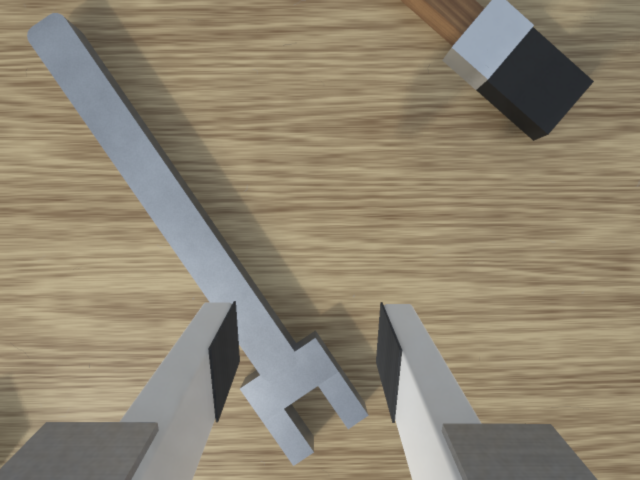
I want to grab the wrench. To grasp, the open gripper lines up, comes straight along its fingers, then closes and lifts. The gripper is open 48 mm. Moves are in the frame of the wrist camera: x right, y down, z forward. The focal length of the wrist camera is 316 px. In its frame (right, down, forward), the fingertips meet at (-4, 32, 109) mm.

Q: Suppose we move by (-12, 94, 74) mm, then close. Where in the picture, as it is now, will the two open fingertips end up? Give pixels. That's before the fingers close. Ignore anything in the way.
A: (250, 458) and (333, 458)

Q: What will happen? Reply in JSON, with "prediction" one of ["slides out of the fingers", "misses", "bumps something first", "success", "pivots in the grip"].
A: {"prediction": "pivots in the grip"}

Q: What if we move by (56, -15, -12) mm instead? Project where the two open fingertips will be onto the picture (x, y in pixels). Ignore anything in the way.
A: (410, 292) and (566, 294)

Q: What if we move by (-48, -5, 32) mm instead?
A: (149, 300) and (257, 301)
